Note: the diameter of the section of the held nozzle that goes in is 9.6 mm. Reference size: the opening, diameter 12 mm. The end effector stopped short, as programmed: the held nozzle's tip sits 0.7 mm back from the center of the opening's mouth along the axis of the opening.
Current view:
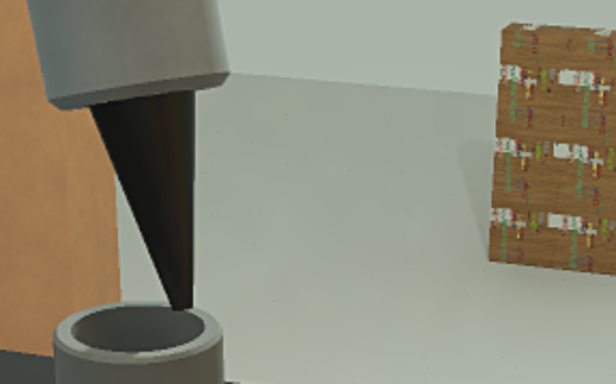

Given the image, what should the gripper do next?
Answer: Tilt the held nozzle's top 8.7° right and 13.0° toward the camera, pivoting on its lower end. Move the held nozzle 4 mm left and 2 mm toward the camera. Then guide it straight in.
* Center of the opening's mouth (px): (138, 327)
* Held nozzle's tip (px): (183, 309)
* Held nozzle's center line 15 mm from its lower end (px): (151, 146)
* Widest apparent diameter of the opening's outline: 134 px
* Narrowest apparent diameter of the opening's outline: 47 px
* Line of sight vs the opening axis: 69.2°
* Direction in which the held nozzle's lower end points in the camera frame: [0.16, 0.97, 0.21]
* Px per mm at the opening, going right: 11.3
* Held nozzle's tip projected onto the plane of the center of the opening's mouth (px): (183, 316)
